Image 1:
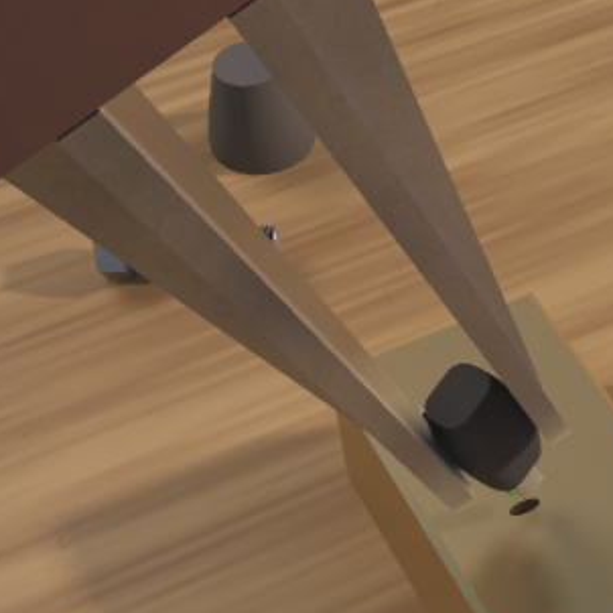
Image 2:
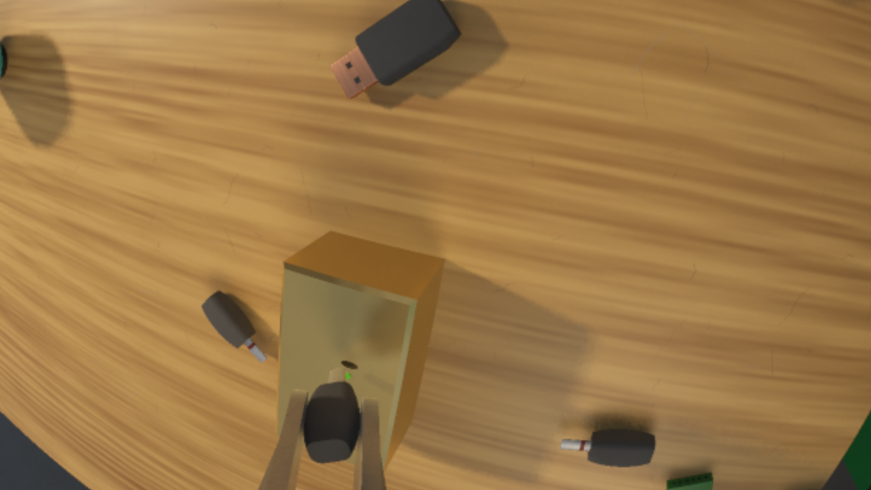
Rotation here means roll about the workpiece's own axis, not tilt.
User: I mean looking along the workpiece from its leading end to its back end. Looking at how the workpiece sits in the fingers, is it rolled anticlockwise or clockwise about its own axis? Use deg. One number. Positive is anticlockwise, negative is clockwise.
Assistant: -21

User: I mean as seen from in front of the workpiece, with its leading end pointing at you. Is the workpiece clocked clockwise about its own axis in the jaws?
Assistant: yes

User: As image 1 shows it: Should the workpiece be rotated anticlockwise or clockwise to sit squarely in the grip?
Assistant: clockwise

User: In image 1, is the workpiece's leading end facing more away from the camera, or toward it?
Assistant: away

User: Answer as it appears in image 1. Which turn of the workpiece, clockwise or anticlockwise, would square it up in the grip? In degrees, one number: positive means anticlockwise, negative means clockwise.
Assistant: -21
